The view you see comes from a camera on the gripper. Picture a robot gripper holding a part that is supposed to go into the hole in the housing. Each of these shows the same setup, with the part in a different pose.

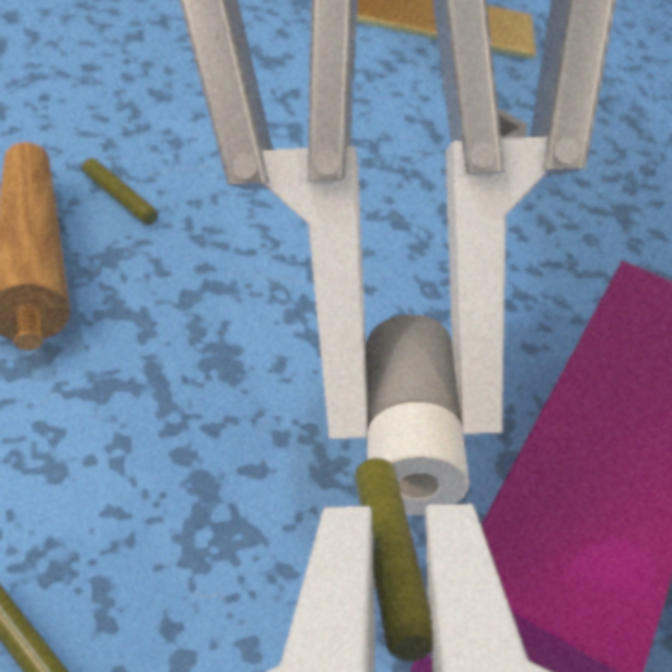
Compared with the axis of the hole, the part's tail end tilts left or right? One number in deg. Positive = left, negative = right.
-7.4
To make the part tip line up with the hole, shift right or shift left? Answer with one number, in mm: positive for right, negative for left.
8
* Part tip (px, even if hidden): (374, 470)

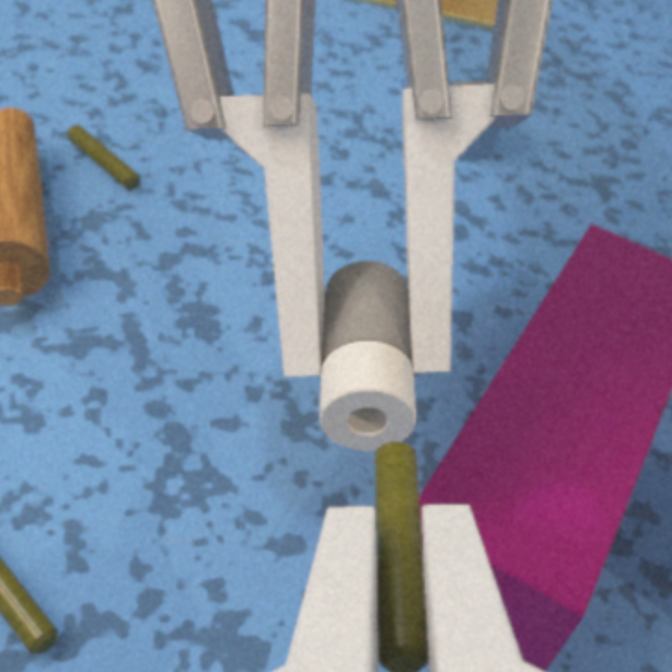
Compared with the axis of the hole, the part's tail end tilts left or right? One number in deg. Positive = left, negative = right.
-0.2
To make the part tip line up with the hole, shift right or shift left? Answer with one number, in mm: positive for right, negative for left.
-5
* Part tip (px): (395, 451)

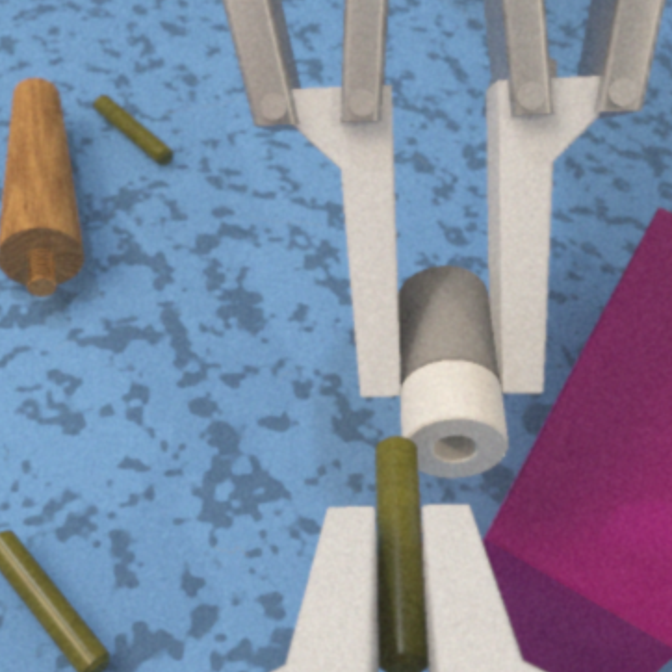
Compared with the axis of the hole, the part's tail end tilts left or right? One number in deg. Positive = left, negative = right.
-0.4
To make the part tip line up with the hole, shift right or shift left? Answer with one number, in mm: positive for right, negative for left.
10
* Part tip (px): (396, 444)

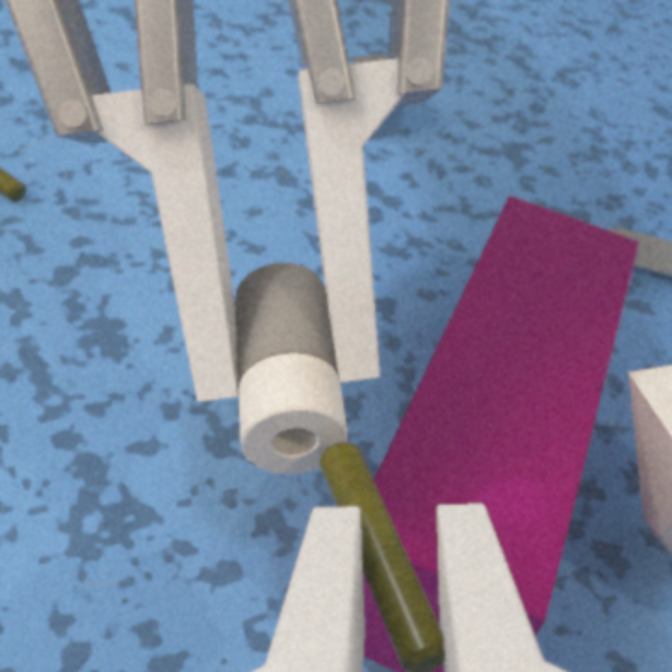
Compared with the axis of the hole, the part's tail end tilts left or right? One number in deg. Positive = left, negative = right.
-12.8
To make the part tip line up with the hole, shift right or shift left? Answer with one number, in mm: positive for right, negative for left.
-7
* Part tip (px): (337, 452)

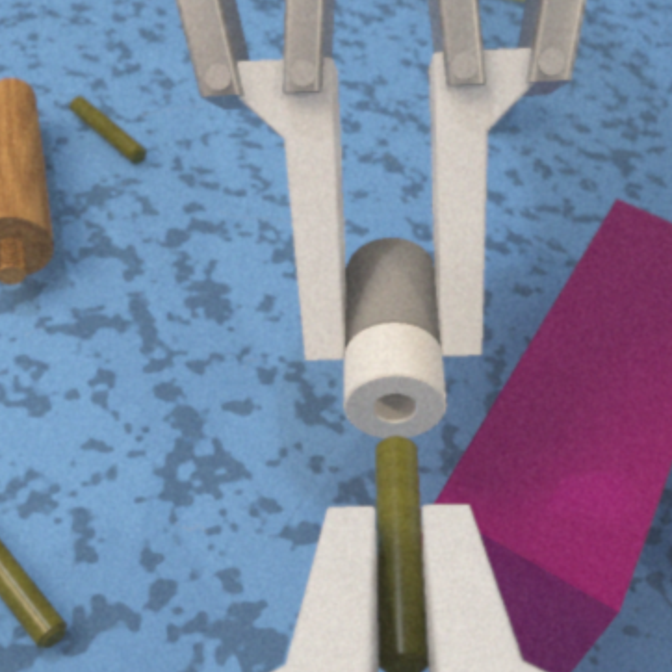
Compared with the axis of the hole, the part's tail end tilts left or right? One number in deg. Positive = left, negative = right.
0.0
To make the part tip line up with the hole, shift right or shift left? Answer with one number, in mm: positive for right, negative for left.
0
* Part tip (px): (396, 444)

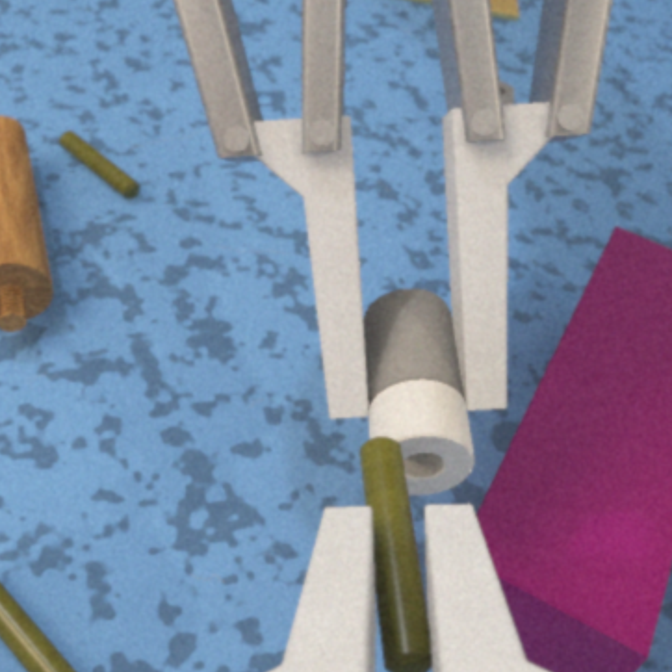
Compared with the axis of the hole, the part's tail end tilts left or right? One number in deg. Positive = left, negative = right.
-3.1
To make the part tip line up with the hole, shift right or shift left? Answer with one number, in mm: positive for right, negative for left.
7
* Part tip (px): (379, 445)

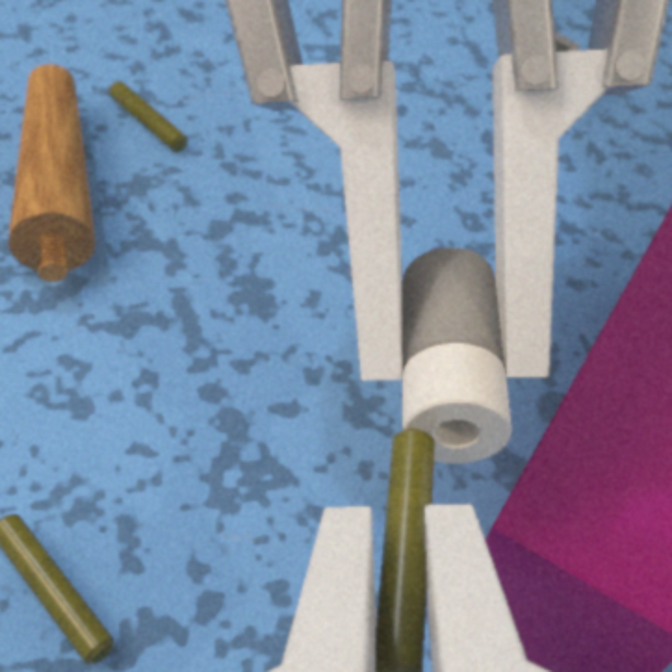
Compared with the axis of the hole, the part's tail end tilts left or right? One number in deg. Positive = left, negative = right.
4.4
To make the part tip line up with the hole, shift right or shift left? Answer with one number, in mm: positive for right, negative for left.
7
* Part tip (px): (414, 436)

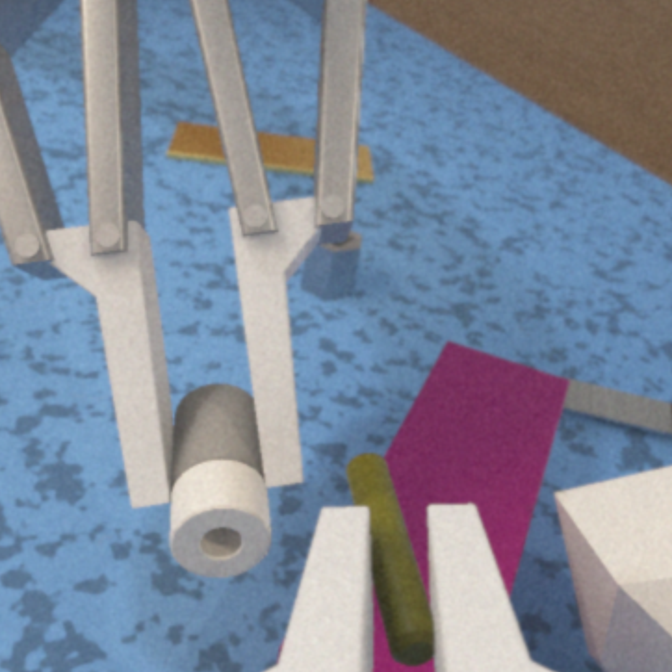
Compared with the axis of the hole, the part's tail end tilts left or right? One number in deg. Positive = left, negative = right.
-1.5
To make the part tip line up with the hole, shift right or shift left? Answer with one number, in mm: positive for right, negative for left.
-27
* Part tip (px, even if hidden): (365, 464)
